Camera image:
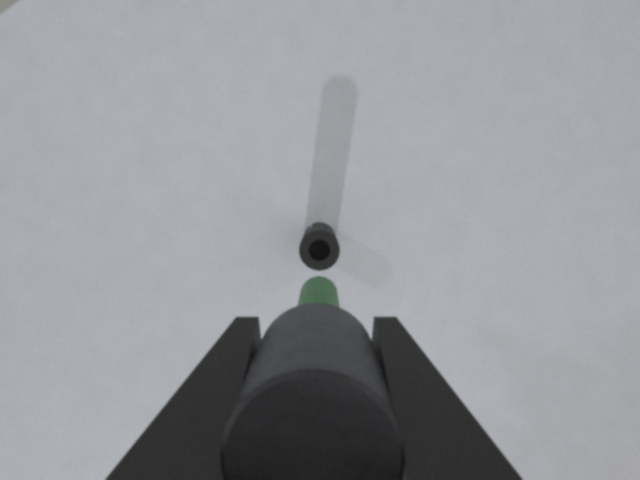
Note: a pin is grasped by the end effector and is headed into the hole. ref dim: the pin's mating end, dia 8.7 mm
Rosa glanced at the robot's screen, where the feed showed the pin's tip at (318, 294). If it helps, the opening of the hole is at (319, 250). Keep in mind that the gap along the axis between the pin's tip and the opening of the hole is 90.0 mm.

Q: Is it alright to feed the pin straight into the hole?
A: Yes. It's lined up and straight, so guide it straight in.
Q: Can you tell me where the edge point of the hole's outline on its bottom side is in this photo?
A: (319, 261)
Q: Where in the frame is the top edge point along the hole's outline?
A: (319, 239)
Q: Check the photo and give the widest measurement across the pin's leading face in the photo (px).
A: 37 px
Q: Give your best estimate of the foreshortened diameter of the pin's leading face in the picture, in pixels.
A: 37 px
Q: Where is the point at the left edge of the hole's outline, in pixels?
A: (308, 250)
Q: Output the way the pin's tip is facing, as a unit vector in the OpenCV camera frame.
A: [0.01, -0.10, 1.00]
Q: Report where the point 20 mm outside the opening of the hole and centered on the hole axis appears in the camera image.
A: (319, 256)
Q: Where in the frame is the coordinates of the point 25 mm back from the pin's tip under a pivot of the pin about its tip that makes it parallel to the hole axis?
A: (318, 322)
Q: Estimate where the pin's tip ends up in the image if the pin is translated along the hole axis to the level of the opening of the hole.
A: (319, 250)
